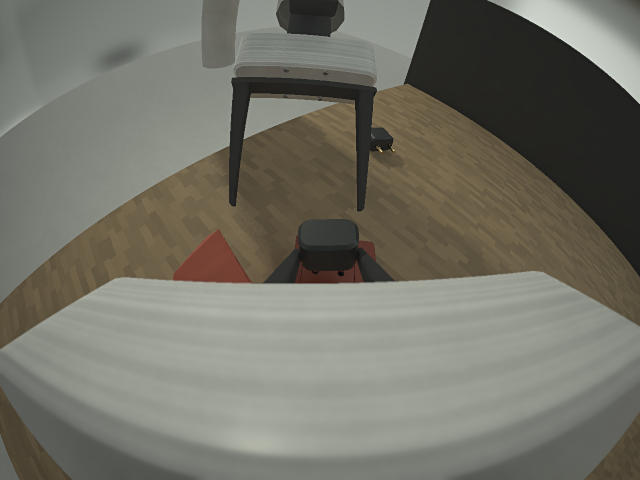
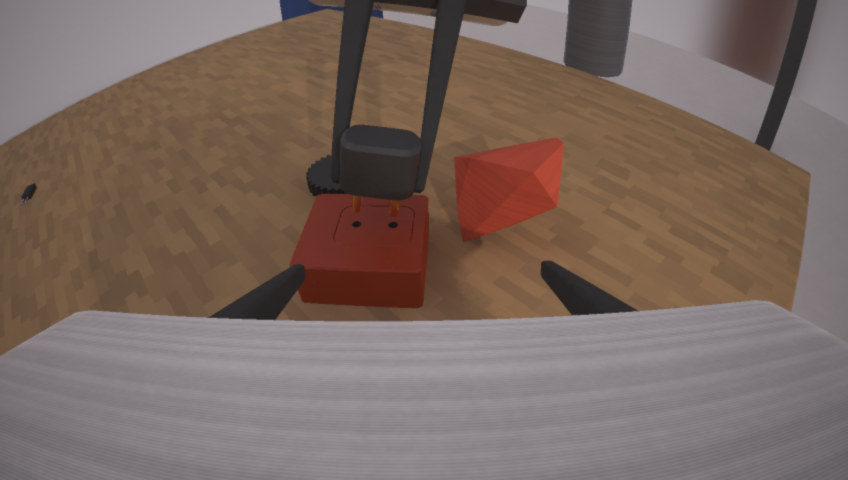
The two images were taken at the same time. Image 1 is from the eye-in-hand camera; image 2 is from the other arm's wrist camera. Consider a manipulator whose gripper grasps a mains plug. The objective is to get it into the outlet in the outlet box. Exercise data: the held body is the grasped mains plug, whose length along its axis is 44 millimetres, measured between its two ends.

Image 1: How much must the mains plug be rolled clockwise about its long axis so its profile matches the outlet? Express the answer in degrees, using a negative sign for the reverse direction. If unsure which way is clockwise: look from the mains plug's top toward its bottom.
2
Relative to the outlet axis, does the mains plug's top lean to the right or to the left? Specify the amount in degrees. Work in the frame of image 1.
9 degrees left
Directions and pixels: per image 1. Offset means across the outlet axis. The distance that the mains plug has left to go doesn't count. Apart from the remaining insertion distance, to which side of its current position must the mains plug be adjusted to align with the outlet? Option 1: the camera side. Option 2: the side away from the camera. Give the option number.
2
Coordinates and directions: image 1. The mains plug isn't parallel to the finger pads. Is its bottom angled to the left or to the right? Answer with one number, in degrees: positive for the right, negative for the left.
0
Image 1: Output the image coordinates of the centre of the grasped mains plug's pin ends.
(328, 269)
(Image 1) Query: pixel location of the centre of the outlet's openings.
(328, 272)
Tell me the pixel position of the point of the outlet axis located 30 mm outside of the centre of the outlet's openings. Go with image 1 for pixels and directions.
(335, 250)
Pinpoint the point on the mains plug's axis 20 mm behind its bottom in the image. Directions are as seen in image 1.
(328, 254)
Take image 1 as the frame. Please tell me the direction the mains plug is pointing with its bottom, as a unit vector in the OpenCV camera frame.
[0.01, 0.60, 0.80]
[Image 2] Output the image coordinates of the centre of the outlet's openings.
(374, 224)
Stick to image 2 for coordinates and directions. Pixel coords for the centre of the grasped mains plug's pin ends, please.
(375, 212)
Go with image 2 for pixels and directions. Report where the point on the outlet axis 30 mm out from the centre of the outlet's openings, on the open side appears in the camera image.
(368, 175)
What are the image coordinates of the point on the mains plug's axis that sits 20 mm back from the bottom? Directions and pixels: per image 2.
(377, 180)
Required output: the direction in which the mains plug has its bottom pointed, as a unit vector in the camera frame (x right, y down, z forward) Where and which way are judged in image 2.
[-0.13, 0.73, 0.67]
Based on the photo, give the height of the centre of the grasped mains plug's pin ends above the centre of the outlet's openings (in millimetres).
6.6
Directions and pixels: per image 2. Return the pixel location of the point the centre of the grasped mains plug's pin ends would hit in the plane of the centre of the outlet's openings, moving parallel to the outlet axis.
(376, 222)
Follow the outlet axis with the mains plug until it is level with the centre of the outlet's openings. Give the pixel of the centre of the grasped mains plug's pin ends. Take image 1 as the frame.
(327, 274)
